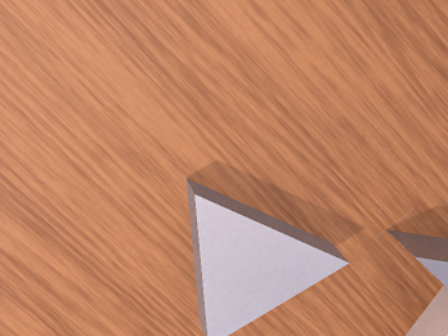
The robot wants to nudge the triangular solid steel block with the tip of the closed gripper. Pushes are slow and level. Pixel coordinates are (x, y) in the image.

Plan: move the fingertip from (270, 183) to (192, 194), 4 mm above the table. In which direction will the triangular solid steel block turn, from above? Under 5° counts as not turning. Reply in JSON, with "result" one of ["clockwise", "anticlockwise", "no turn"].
{"result": "anticlockwise"}
